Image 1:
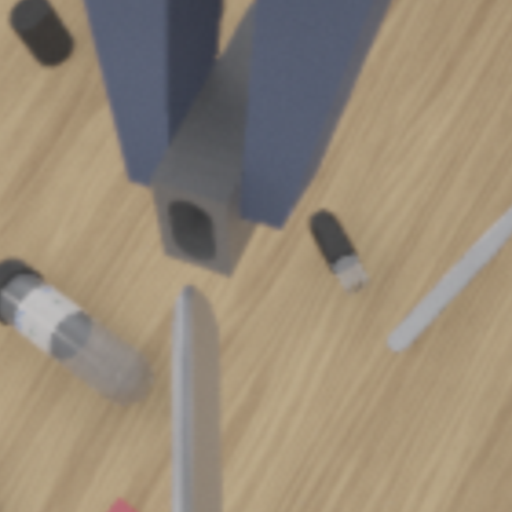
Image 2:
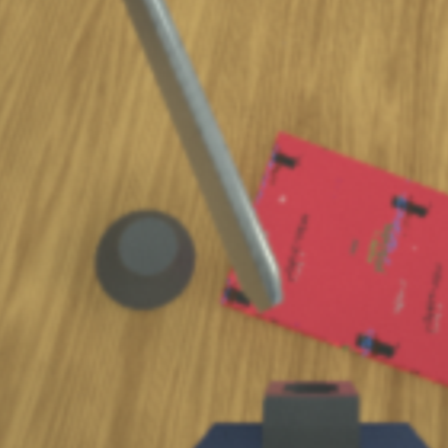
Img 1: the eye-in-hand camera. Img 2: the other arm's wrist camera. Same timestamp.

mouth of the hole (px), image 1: [192, 231]
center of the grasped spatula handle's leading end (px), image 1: [196, 294]
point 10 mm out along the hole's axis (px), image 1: [163, 286]
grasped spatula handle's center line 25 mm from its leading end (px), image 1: [197, 463]
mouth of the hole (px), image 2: [311, 387]
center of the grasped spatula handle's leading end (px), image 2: [271, 307]
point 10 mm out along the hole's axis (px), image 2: [310, 307]
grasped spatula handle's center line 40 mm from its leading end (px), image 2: [163, 47]
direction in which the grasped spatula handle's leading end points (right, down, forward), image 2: [0.41, 0.86, -0.29]
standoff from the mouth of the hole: 9.9 mm
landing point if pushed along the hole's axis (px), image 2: [270, 388]
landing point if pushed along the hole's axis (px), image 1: [225, 239]

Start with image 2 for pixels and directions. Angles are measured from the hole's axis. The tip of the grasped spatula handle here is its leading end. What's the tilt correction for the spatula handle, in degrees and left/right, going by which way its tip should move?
24° left

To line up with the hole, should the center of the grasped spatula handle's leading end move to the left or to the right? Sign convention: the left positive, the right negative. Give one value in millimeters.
-5.2

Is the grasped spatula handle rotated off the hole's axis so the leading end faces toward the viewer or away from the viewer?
toward

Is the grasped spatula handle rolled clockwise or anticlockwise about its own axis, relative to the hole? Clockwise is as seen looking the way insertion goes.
anticlockwise

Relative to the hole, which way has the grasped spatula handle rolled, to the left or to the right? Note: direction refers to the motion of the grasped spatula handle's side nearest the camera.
right

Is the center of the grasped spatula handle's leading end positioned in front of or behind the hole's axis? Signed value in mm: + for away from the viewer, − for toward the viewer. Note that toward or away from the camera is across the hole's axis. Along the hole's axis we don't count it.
-0.7

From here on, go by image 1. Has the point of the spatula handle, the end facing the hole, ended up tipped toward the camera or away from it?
Away from it

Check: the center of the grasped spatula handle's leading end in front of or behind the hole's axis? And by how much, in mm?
in front, 2.4 mm

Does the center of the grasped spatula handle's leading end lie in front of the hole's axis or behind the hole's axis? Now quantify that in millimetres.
in front, 2.4 mm
